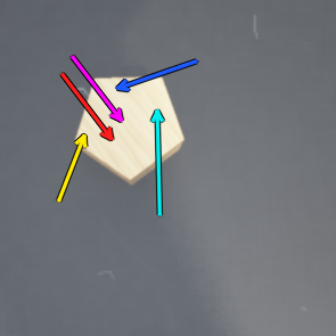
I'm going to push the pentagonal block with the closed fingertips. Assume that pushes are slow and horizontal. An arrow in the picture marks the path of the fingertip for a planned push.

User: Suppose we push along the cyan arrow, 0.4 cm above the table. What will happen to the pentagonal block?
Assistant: It slides, and turns counterclockwise by about 35° (seen from above).
